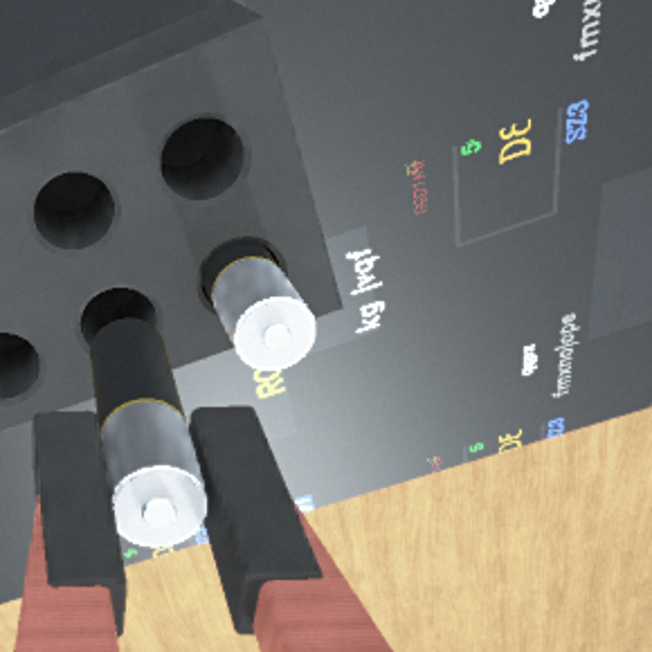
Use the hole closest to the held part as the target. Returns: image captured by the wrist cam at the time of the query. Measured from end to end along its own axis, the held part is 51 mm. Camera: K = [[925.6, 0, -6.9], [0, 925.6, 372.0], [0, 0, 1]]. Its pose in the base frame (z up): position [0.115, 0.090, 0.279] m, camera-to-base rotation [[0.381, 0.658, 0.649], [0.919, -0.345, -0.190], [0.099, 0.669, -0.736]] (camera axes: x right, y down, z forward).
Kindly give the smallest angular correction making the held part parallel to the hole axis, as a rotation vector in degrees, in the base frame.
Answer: [-2, 1, 0]

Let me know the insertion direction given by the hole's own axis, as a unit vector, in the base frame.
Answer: [0.26, 0.00, -0.97]

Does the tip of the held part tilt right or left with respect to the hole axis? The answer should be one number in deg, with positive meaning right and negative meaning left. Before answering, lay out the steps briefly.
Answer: Tip at (127, 351)
50 mm back along its center line: (158, 509)
If it were straight, that would be at (170, 509)
The difference has a component of 11.1 px left
At about 7.04 px/mm, that's 11.1 / 7.04 = 1.6 mm
Its tail end leans asin(1.6 / 50) = 2° that way, so its tip points right
=> 2
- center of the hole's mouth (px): (119, 325)
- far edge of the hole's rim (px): (128, 357)
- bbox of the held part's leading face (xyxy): [89, 317, 164, 383]
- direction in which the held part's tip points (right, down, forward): [0.04, -0.47, 0.88]
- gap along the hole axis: 13.5 mm
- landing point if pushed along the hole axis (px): (119, 321)
